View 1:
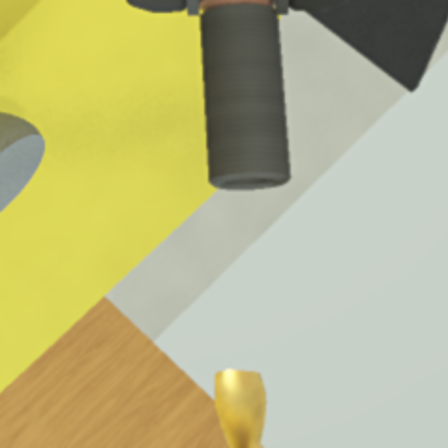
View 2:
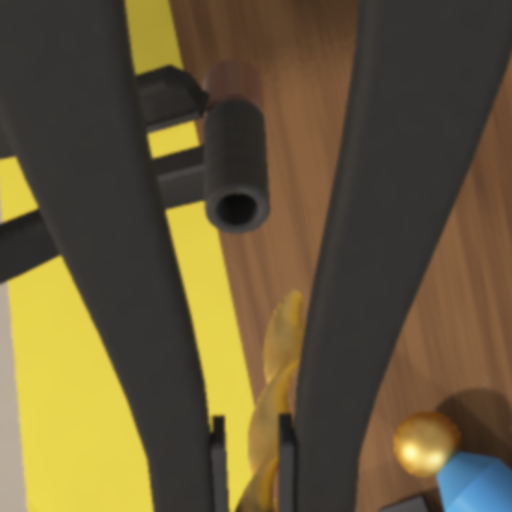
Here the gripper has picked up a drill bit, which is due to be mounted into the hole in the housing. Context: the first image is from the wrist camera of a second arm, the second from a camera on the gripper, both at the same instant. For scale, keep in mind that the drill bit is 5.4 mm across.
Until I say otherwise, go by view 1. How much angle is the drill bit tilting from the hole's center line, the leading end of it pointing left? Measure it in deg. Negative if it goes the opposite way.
3

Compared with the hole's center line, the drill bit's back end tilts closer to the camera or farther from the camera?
Closer

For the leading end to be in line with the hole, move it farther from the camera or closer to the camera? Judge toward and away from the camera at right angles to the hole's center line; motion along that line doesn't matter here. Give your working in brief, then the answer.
View 1: leading end at (237, 373), hole at (250, 183)
View 2: leading end at (293, 304), hole at (237, 211)
Let g be the gap along the axis, d the offset away from view 1's camera, and s the offset to the right in view 1
s ≈ -2.6 mm
In view 1 it looks 19.5 mm out along the axis: 0.99 g + 0.17 d = 19.5
In view 2 it looks 6.4 mm across the axis (right is positive): 0.87 d - 0.49 s = 6.4
Solving: g = 18.7 mm, d = 5.9 mm
Answer: Closer
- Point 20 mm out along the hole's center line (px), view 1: (263, 382)
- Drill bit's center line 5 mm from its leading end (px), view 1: (243, 422)
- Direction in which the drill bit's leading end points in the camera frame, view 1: [-0.07, -0.85, 0.52]
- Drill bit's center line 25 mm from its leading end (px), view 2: (265, 466)
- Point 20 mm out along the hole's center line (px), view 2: (241, 317)
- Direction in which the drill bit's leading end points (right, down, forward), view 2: [0.18, -0.78, 0.60]
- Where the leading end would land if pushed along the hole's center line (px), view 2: (285, 204)
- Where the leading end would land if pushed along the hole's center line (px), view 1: (226, 194)
